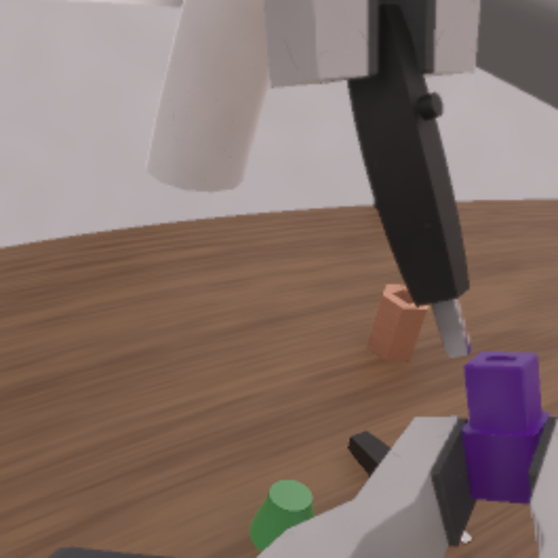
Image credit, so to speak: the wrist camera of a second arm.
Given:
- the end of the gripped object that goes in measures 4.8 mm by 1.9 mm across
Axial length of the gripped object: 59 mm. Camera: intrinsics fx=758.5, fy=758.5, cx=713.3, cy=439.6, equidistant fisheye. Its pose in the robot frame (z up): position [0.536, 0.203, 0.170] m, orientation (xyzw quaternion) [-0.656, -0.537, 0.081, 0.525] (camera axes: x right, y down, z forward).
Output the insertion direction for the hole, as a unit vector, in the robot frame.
[0.29, 0.35, -0.89]
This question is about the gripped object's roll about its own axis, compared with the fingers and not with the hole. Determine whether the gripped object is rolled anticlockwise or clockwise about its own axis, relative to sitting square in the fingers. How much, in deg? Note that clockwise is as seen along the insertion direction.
Hard to tell from this view: probably between 1° anticlockwise and 37° anticlockwise. I'd look again from closer, or from another side.
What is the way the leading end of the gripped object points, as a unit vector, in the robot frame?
[0.31, 0.52, -0.80]
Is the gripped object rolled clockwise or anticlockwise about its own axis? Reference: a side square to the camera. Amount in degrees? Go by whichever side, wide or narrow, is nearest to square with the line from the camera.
Hard to tell from this view: probably between 56° clockwise and 20° clockwise. A closer look or another angle would help.
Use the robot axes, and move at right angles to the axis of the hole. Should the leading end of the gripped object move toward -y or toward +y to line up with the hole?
+y
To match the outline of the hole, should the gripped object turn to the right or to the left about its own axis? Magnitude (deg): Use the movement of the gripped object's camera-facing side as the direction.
Can't tell exactly from this view: probably between 9° left and 27° right. A closer look or another angle would help.
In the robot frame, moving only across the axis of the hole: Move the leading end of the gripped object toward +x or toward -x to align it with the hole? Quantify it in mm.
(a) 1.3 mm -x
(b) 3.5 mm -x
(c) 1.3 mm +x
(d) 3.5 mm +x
d
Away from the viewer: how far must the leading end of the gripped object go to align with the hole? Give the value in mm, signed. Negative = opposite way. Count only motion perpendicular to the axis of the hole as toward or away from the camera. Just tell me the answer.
-2.8
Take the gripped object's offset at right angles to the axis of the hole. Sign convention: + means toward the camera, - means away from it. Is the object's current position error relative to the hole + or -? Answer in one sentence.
The error is -.
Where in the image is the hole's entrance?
(501, 358)
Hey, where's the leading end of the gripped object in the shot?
(460, 355)
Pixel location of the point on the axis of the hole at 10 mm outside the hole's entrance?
(496, 300)
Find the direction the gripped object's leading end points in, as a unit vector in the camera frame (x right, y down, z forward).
[0.17, 0.87, 0.45]
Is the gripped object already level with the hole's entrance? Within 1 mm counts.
yes
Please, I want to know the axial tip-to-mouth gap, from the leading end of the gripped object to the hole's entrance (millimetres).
0.5 mm
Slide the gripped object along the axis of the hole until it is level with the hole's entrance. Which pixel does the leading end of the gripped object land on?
(460, 357)
